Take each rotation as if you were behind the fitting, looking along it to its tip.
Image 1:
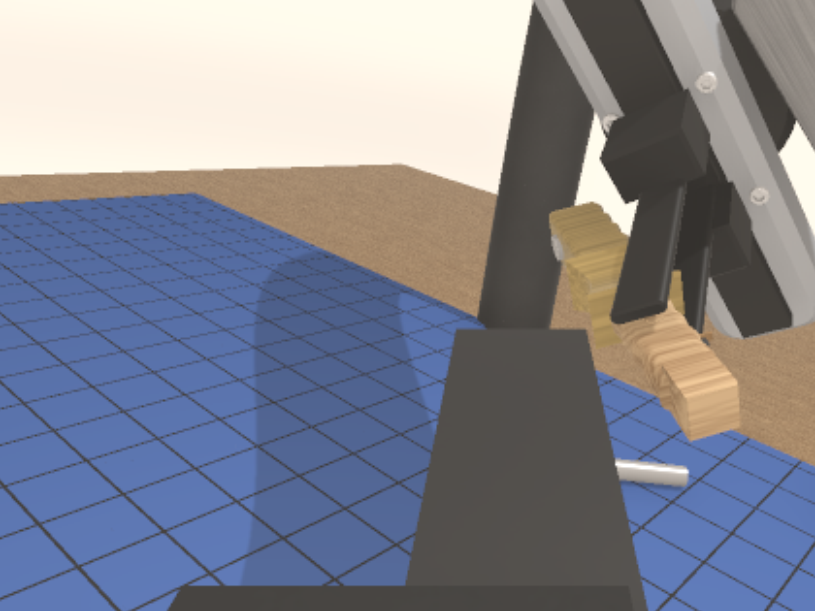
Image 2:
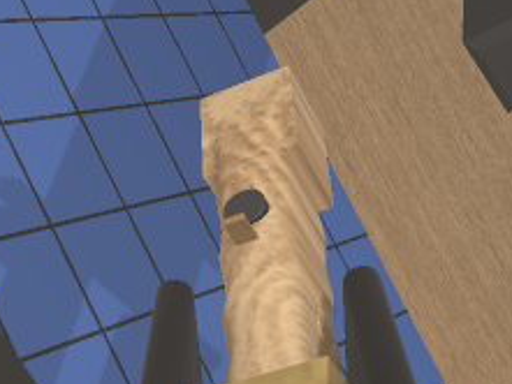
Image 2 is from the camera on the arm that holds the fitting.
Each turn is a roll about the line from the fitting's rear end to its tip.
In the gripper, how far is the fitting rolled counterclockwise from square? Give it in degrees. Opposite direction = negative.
20.3
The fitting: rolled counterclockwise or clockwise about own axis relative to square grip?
Counterclockwise
